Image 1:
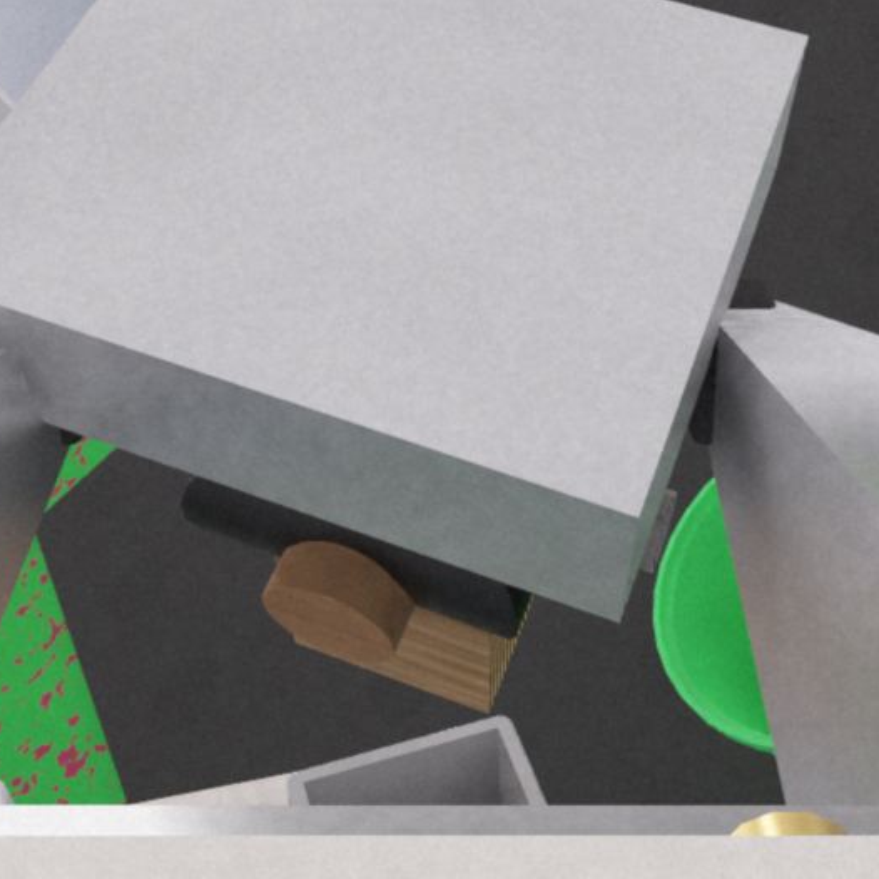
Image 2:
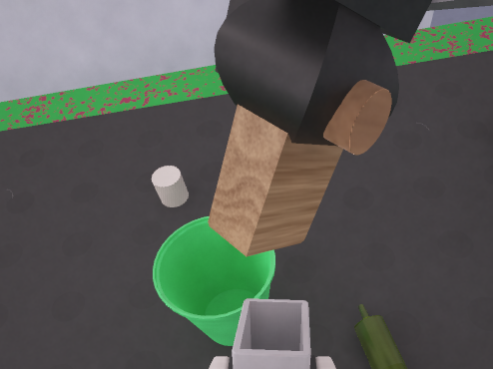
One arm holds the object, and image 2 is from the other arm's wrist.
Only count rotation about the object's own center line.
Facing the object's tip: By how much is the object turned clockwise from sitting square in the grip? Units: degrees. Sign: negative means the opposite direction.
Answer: -21
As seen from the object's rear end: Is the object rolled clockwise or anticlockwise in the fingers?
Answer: clockwise
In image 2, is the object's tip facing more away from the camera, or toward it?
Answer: away
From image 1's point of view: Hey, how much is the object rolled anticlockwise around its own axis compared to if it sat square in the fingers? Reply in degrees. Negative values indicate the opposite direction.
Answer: -21
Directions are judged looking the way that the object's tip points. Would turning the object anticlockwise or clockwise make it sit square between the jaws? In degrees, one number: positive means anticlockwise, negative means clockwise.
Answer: 21
